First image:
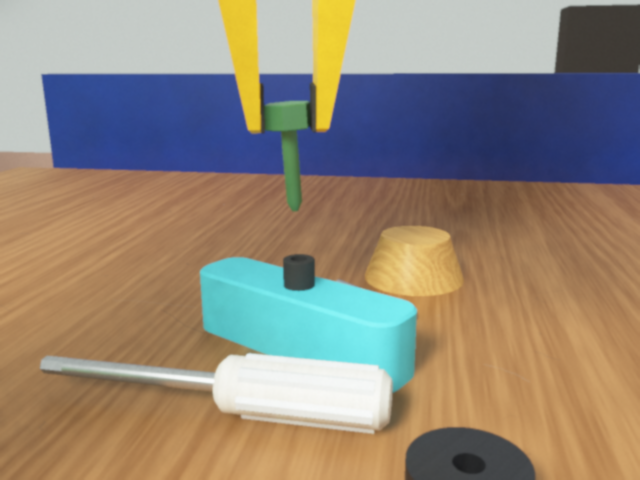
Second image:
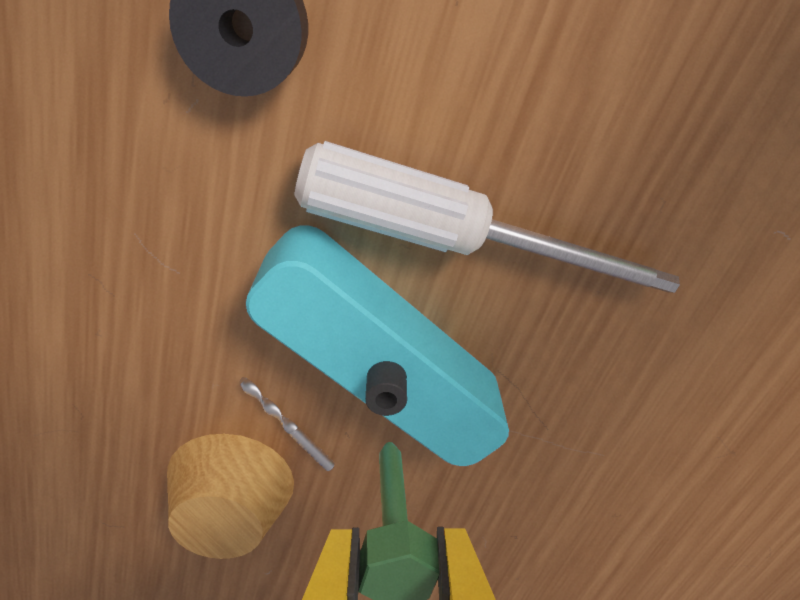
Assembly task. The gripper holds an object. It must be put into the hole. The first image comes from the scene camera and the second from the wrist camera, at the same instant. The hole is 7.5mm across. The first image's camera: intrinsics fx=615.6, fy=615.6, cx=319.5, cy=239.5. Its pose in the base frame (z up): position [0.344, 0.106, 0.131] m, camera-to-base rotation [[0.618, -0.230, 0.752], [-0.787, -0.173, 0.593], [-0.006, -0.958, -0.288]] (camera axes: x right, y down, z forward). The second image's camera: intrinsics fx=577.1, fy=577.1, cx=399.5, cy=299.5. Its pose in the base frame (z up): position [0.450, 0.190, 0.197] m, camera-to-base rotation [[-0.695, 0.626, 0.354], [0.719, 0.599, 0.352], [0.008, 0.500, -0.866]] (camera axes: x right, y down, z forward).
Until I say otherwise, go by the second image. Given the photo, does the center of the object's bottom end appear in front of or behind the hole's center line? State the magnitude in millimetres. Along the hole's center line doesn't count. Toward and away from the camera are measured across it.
in front, 1.0 mm

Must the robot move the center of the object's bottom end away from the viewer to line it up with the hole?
yes

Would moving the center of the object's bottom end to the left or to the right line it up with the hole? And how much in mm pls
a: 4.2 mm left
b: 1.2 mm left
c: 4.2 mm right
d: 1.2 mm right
b

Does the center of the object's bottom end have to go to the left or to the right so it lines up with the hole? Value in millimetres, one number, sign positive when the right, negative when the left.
-1.2

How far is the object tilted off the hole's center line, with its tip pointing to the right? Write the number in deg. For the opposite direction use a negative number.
-4

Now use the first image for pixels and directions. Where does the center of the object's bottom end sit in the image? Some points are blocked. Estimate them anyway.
(295, 210)

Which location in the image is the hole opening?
(298, 258)

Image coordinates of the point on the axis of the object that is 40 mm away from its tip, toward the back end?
(287, 118)

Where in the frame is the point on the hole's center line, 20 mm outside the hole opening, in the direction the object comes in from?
(298, 215)

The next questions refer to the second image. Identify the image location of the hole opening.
(386, 400)

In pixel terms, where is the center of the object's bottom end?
(389, 445)

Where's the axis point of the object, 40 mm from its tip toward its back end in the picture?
(398, 561)

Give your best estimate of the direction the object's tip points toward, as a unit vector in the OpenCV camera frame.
[-0.07, -0.49, 0.87]

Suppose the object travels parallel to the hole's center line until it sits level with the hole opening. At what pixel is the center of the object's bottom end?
(389, 398)

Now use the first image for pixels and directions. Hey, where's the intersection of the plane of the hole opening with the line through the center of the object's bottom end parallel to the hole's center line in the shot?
(296, 259)
